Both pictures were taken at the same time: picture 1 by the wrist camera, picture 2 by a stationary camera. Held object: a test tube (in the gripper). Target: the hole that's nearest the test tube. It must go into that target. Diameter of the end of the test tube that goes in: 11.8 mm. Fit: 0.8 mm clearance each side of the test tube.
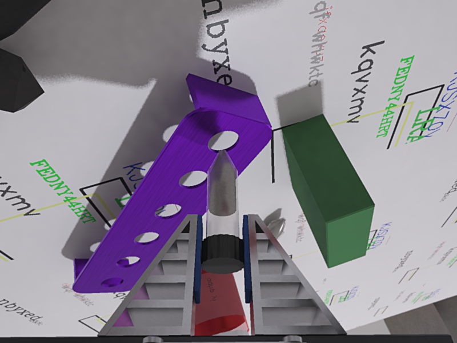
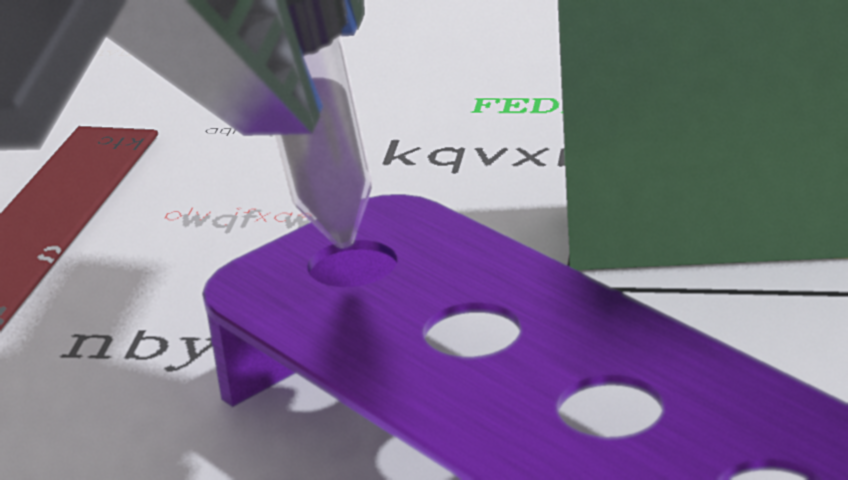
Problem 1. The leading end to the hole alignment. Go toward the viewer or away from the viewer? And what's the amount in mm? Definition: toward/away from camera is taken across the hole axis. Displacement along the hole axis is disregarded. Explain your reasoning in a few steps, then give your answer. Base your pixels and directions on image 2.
Image 2: leading end at (343,240), hole at (352,263)
Image 1: leading end at (222,151), hole at (223,142)
Let g be the gap along the axis, d the offset away from image 2's camera, and s the offset to the right in image 2
s ≈ -0.8 mm
In image 2 it looks 3.4 mm out along the axis: 0.86 g + 0.51 d = 3.4
In image 1 it looks -1.6 mm across the axis (right is positive): 0.99 d + 0.17 s = -1.6
Solving: g = 4.8 mm, d = -1.5 mm
Answer: 1.5 mm away

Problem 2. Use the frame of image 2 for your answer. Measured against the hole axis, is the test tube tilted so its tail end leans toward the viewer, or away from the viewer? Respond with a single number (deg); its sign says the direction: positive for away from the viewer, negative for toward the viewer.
-14

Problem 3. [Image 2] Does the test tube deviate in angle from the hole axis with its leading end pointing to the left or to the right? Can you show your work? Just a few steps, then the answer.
Leading end at (343,240)
30 mm back along its center line: (306,84)
If it were straight, that would be at (321,53)
The difference has a component of 18.3 px to the left
At about 7.38 px/mm, that's 18.3 / 7.38 = 2.5 mm
Its tail end leans asin(2.5 / 30) = 5° that way, so its leading end points to the right
Answer: right

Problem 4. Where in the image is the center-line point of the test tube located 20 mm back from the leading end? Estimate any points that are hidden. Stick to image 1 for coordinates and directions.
(222,193)

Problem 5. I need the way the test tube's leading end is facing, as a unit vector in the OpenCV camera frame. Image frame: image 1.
[-0.01, -0.82, 0.58]

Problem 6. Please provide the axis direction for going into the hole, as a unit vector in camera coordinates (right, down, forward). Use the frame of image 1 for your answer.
[-0.26, -0.78, 0.57]

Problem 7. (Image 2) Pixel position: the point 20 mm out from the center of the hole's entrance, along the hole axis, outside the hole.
(338,143)

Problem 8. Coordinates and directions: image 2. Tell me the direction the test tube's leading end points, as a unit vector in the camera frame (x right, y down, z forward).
[0.13, 0.70, 0.70]

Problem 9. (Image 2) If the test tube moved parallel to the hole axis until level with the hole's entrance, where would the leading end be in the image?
(347,268)

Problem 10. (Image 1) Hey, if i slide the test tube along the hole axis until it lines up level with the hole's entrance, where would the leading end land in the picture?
(219,142)
